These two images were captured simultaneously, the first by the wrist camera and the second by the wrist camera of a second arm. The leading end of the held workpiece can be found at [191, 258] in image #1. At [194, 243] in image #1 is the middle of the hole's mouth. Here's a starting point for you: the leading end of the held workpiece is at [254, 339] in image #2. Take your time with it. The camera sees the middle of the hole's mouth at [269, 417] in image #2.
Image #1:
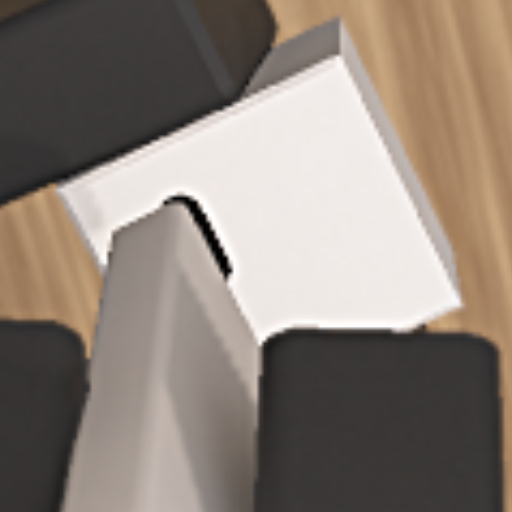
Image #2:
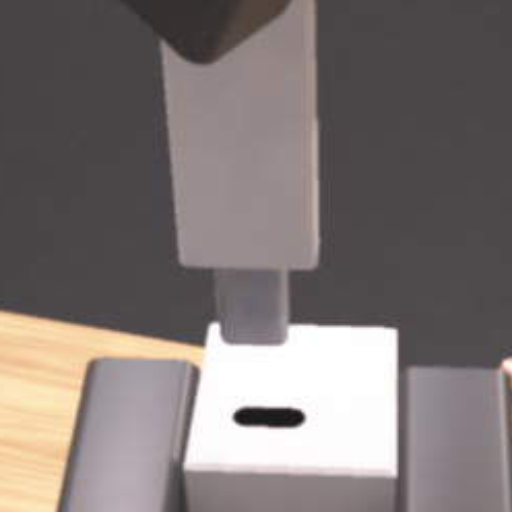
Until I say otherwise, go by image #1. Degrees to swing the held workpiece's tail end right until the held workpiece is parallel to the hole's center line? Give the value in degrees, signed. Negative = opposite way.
-1
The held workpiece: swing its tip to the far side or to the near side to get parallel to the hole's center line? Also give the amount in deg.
1 deg to the near side
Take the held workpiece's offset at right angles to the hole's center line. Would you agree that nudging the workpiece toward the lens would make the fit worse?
Yes
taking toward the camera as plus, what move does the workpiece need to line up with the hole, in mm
-1 mm
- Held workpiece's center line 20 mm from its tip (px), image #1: [183, 342]
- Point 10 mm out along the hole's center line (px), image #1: [187, 281]
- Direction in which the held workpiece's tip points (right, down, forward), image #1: [-0.05, -0.38, 0.92]
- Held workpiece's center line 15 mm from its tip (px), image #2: [247, 200]
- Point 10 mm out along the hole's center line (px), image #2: [265, 339]
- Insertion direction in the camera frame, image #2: [-0.02, 0.70, 0.71]
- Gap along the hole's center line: 9 mm
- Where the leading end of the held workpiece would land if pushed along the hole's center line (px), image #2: [258, 410]
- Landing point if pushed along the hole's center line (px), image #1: [198, 223]
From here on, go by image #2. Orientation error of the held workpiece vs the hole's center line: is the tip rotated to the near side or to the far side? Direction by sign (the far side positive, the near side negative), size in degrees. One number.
-2
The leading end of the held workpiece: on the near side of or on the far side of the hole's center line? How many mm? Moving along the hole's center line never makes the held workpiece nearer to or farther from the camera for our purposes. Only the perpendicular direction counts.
1 mm to the far side
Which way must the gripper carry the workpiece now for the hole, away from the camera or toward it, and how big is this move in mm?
Toward the camera, 1 mm.
